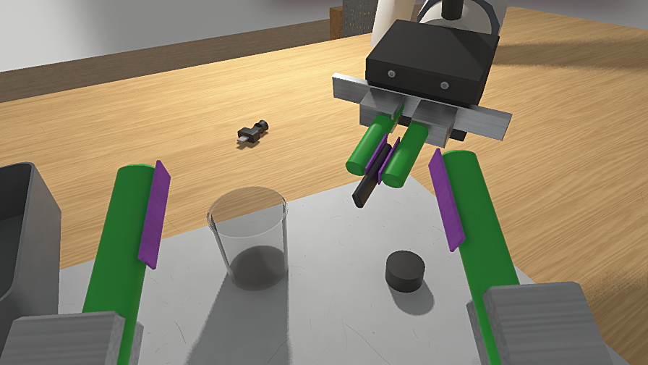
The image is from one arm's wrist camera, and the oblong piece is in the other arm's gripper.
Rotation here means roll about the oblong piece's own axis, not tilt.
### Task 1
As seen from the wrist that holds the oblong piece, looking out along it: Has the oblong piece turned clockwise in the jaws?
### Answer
Yes
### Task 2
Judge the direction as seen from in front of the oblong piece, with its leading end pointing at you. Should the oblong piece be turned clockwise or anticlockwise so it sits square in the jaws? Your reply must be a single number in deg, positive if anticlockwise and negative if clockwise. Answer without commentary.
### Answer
-17
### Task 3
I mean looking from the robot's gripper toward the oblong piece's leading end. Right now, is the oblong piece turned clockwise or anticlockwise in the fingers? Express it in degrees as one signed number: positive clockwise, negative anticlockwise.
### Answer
17
